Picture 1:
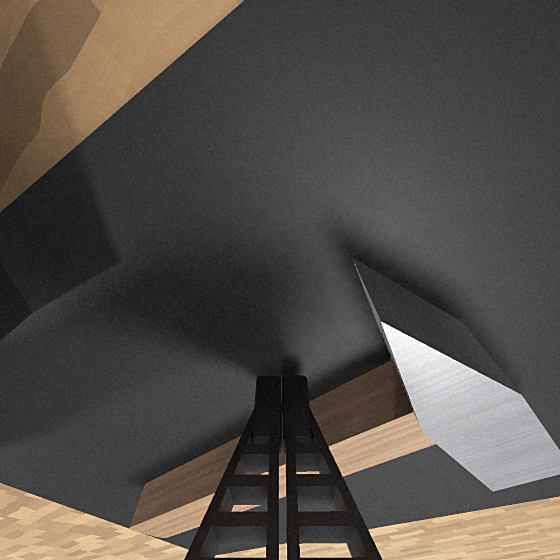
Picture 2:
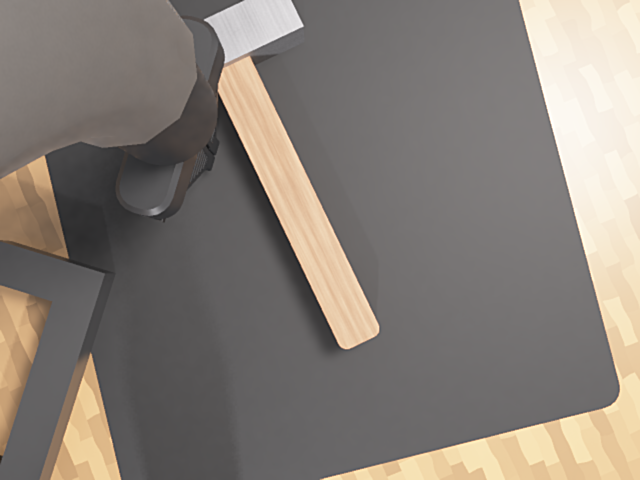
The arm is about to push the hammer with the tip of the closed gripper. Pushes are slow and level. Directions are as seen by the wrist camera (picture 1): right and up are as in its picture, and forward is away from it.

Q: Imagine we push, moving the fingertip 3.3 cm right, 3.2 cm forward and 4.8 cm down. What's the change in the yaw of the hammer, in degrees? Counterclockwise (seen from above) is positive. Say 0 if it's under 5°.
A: 40
